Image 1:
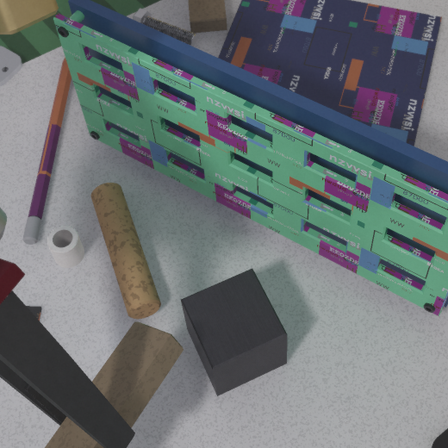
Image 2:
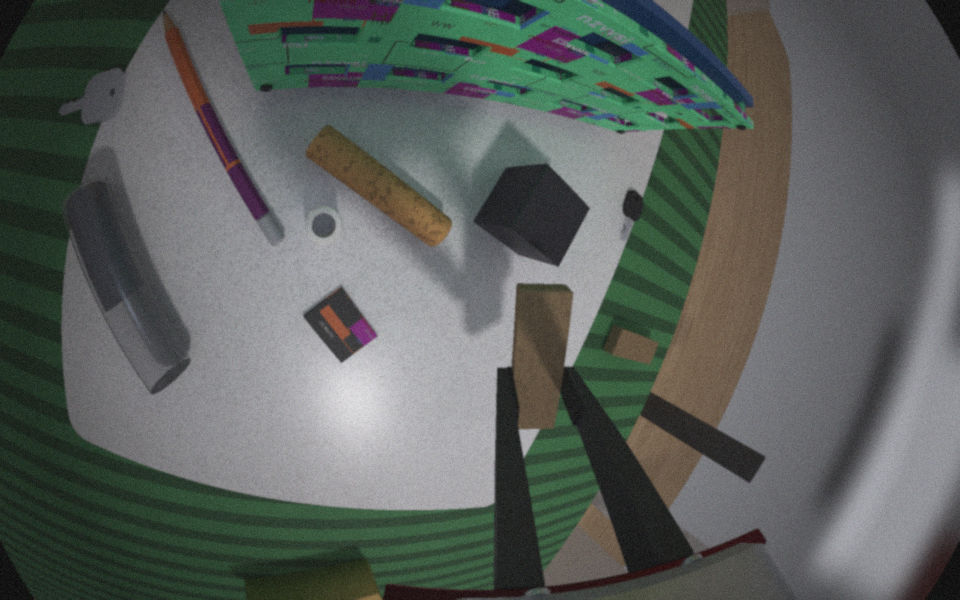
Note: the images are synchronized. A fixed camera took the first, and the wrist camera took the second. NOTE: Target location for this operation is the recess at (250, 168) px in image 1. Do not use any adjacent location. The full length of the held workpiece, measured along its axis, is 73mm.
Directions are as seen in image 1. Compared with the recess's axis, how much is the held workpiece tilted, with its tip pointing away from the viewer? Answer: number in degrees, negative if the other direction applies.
-1

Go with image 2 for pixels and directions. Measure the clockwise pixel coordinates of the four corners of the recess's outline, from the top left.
[513, 69], [532, 59], [581, 76], [560, 82]

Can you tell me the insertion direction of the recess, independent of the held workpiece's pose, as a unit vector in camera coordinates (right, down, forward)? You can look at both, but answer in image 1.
[0.52, -0.70, 0.48]

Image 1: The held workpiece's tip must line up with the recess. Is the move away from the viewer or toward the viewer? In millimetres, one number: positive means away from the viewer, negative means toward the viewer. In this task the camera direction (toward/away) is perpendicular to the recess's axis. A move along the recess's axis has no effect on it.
-4.7

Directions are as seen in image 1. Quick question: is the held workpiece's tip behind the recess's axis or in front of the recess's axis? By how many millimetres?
4.7 mm behind

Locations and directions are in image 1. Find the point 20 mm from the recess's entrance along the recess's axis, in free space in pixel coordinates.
[227, 199]

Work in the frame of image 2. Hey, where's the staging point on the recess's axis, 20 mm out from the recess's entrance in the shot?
[548, 119]

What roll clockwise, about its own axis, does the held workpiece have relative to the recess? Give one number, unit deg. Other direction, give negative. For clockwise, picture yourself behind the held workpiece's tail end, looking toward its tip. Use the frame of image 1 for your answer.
-28

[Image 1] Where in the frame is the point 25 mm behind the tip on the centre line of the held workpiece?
[125, 384]

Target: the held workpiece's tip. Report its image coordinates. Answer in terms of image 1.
[159, 334]

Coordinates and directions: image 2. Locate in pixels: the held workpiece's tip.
[544, 286]

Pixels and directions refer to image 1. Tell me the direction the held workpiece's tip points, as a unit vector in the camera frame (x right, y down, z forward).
[0.52, -0.71, 0.47]

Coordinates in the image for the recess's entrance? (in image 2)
[548, 72]

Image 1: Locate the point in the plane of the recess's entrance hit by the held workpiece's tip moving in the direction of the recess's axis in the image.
[264, 184]

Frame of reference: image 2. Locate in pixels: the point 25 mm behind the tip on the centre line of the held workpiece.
[539, 340]

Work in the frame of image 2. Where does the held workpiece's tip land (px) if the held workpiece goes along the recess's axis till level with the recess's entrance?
[550, 81]

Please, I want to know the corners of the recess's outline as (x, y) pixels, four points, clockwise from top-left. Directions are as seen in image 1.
[228, 150], [271, 172], [271, 185], [229, 164]
